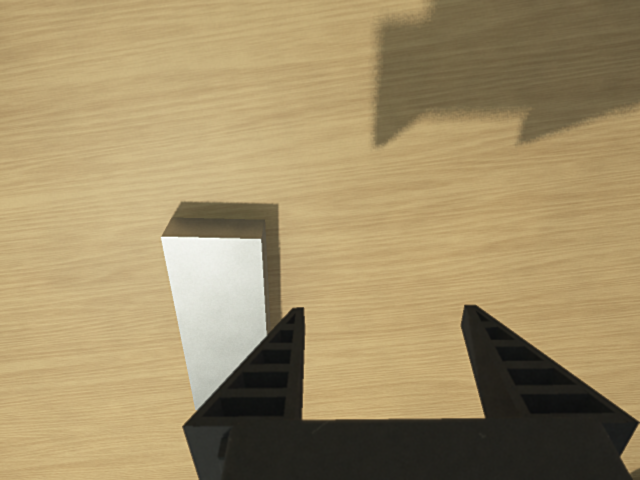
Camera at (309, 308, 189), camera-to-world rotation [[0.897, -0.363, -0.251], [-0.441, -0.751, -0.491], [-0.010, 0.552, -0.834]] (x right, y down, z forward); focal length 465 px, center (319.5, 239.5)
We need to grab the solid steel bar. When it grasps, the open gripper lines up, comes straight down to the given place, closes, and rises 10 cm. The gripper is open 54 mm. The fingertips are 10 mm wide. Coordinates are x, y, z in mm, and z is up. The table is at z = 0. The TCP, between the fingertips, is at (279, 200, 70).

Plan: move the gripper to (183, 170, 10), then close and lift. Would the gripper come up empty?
No.

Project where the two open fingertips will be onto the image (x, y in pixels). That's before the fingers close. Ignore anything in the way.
(175, 333) and (275, 331)
